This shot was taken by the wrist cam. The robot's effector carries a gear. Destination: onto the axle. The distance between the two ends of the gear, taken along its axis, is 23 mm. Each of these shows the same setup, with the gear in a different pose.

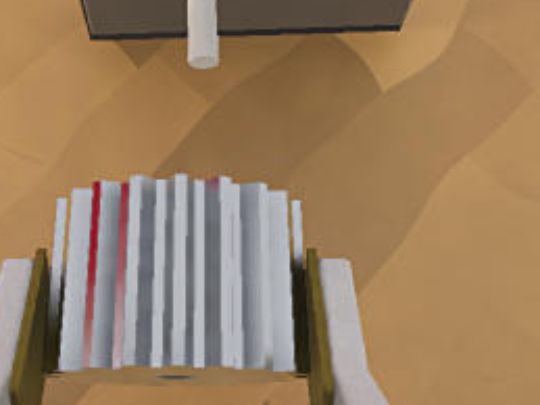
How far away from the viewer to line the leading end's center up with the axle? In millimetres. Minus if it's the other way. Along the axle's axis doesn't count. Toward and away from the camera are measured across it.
5.5
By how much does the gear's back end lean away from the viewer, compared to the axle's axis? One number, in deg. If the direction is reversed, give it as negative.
2

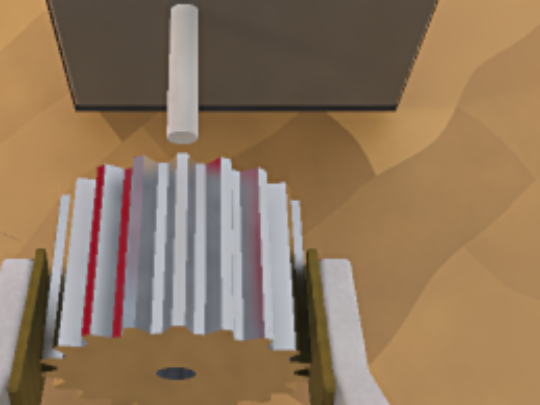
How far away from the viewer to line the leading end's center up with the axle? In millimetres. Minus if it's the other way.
2.9
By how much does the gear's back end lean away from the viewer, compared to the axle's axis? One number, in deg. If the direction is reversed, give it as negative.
-5

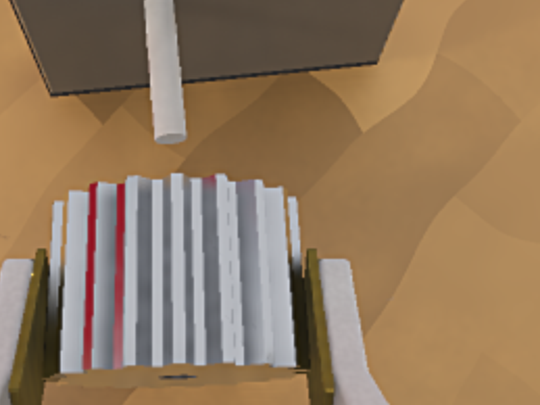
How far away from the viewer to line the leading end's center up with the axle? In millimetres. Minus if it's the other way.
1.2
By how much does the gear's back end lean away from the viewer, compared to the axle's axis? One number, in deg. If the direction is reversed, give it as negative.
0

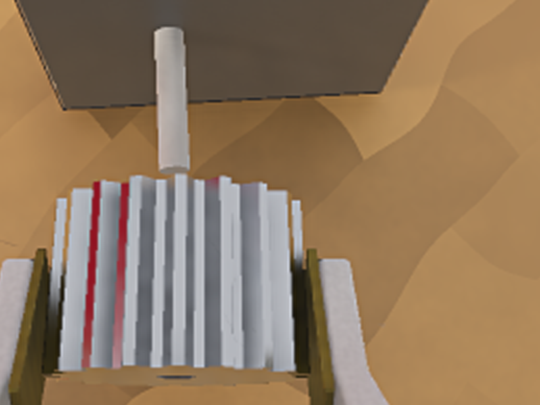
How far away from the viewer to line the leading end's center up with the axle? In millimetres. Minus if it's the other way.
9.5
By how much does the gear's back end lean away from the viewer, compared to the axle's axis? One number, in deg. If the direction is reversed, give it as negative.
-1

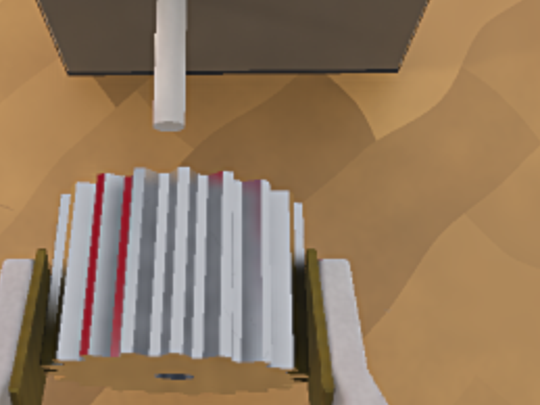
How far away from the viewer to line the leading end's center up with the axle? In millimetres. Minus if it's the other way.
-0.4
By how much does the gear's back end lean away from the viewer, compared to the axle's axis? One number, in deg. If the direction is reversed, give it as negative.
-4

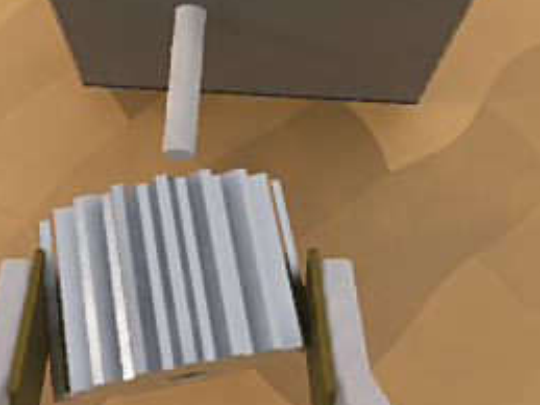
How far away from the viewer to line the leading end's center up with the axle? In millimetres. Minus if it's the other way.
0.9
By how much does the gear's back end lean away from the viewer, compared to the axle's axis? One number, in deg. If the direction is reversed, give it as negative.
-1

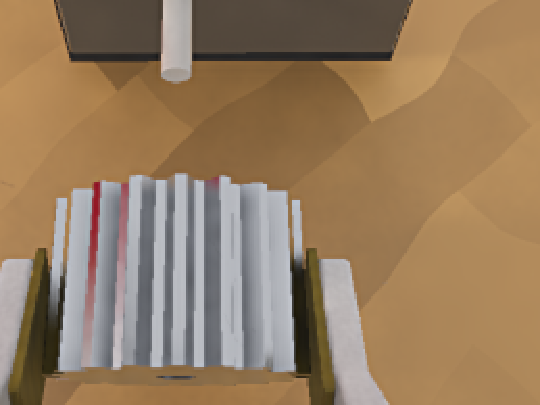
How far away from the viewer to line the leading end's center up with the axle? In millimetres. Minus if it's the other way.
-0.9
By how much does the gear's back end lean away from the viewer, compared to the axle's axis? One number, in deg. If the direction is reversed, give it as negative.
5

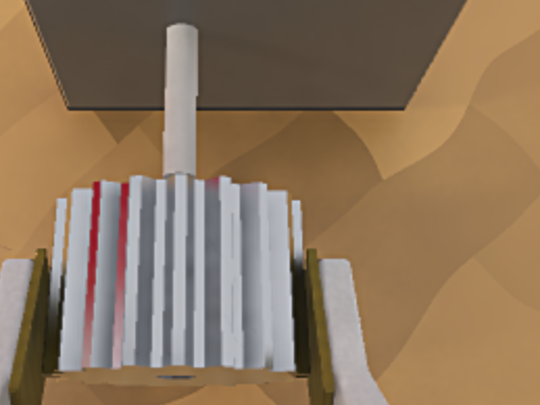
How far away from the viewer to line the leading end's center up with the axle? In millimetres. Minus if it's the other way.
0.0
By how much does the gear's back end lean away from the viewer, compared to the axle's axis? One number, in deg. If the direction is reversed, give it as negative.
0
